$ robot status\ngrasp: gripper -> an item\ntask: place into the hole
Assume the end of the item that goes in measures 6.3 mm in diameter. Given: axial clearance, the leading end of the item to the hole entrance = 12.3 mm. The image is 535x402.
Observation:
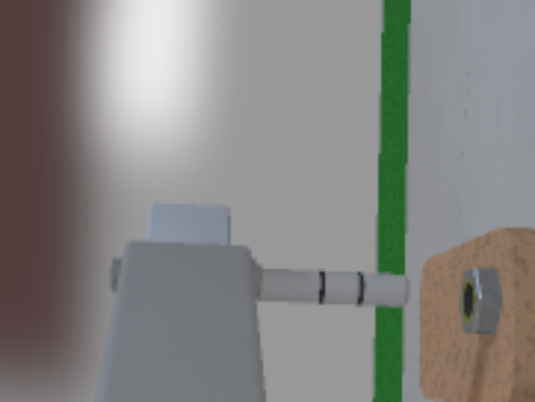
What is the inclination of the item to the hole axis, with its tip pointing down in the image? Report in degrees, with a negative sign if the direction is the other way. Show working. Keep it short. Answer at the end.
Tip at [407, 291]
20 mm back along its center line: [305, 286]
If it were straight, that would be at [305, 286]
The difference has a component of 0.0 px down in the image
At about 5.15 px/mm, that's 0.0 / 5.15 = 0.0 mm
Its rear end leans asin(0.0 / 20) = 0° that way
=> 0
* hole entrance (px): [468, 300]
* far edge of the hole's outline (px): [463, 300]
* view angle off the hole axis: 74°
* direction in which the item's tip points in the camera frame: [1.00, 0.04, 0.02]
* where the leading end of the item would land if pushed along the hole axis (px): [470, 293]
